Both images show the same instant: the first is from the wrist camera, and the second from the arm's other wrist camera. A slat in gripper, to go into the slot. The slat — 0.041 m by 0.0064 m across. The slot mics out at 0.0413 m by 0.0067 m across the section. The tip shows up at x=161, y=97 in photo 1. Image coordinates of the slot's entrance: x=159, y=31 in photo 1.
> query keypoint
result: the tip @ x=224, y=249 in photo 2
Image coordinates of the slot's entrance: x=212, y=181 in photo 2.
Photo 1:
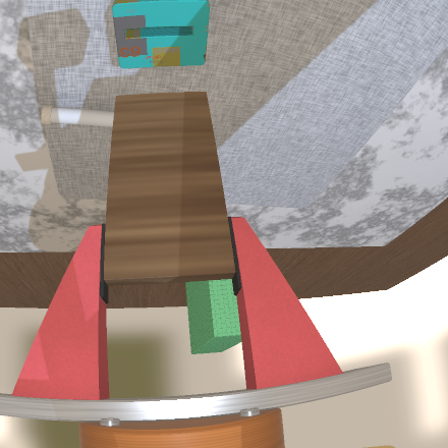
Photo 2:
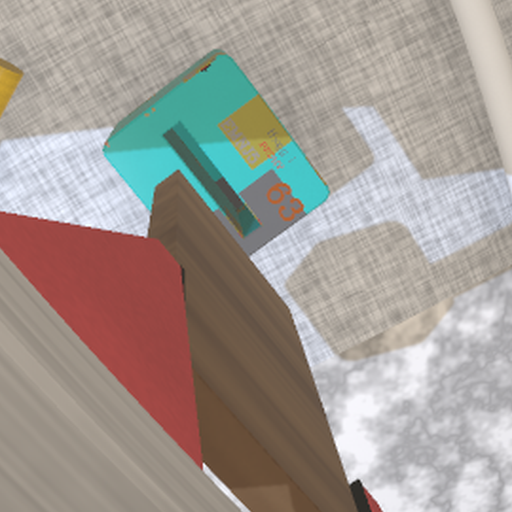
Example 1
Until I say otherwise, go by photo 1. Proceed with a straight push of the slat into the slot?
Yes. It's lined up and straight, so guide it straight in.

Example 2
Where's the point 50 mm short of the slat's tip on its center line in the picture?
x=164, y=184

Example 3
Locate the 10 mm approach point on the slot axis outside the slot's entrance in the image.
x=159, y=39

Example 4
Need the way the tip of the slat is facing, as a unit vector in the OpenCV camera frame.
[-0.07, -0.90, 0.42]

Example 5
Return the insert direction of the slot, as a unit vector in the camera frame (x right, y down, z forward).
[-0.08, -0.90, 0.42]

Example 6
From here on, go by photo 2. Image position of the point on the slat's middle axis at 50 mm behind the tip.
x=241, y=349

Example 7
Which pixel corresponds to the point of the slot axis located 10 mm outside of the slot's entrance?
x=214, y=188

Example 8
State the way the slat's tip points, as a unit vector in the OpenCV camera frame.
[0.00, -0.31, 0.95]

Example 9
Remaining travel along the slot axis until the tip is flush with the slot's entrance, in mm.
67 mm

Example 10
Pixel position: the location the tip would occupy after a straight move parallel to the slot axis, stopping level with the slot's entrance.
x=213, y=181

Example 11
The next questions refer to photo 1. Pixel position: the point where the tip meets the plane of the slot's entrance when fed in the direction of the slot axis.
x=159, y=31
